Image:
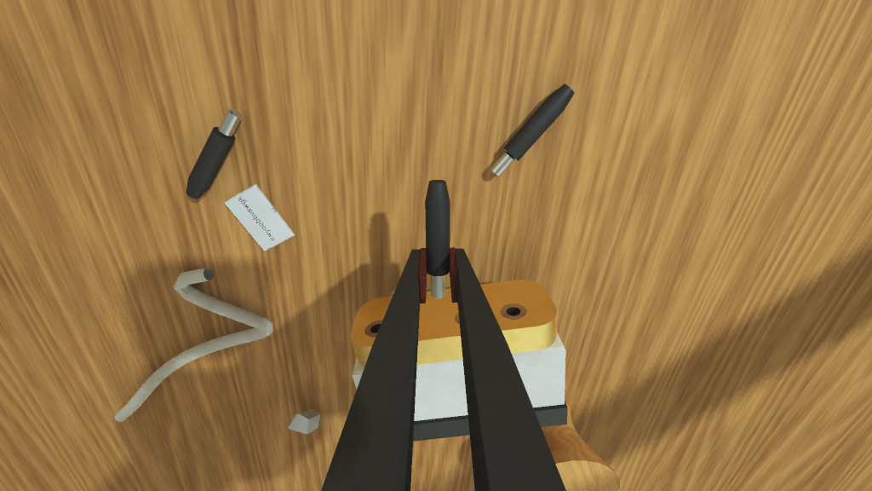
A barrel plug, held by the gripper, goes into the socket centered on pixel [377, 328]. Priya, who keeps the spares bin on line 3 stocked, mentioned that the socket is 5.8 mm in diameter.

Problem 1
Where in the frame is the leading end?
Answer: (438, 296)
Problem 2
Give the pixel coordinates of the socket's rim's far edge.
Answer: (376, 324)
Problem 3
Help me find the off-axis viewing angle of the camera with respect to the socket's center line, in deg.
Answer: 53°
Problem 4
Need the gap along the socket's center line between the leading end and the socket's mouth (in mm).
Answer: 14.5 mm
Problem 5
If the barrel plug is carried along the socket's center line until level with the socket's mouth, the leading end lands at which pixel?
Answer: (443, 326)
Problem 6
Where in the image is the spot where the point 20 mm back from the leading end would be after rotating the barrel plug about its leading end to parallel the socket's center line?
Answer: (430, 250)
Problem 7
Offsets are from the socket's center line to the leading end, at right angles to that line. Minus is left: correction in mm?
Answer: -26.4 mm
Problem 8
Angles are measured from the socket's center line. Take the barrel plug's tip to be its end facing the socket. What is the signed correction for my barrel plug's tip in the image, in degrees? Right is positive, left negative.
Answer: 8°
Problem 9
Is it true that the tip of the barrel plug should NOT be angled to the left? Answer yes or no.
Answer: yes
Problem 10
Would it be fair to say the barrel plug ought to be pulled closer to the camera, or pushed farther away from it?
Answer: pushed
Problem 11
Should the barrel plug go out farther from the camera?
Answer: Yes
